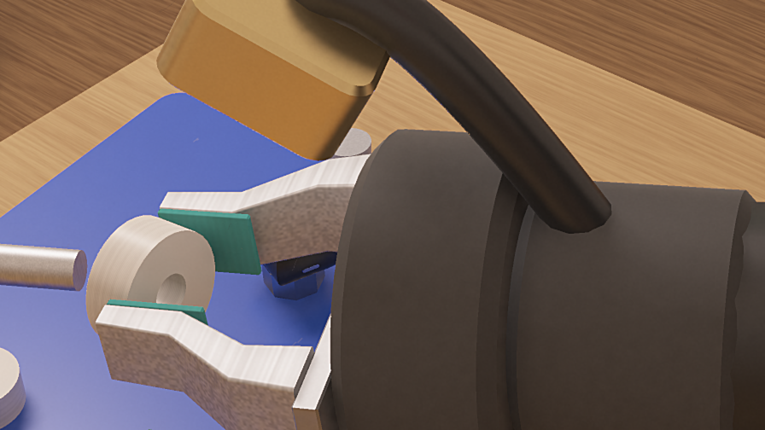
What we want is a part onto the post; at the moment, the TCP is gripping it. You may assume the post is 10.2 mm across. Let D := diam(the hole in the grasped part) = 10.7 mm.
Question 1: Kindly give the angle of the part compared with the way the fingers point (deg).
21°
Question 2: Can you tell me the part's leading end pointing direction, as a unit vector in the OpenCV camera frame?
[-0.81, -0.28, 0.51]
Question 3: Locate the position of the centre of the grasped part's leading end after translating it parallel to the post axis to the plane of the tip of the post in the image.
(78, 274)
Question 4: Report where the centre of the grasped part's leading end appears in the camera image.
(131, 278)
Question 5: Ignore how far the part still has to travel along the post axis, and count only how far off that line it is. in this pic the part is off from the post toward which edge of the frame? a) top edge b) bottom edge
b
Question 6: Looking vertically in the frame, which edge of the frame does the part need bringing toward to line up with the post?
The top edge
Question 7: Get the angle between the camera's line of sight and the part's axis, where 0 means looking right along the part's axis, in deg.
53°
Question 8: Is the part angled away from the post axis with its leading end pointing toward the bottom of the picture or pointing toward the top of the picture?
up
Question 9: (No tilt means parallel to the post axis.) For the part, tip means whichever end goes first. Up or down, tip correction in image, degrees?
Down 14°
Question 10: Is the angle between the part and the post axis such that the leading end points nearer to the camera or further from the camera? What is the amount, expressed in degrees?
further, 21°
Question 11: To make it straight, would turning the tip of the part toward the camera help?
Yes
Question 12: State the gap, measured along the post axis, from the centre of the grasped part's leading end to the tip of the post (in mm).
13.7 mm
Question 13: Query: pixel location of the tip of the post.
(80, 270)
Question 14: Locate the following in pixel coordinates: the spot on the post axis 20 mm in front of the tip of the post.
(158, 276)
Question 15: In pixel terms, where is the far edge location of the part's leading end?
(170, 287)
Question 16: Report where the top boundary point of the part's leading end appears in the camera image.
(149, 215)
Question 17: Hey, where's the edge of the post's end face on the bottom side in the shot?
(78, 291)
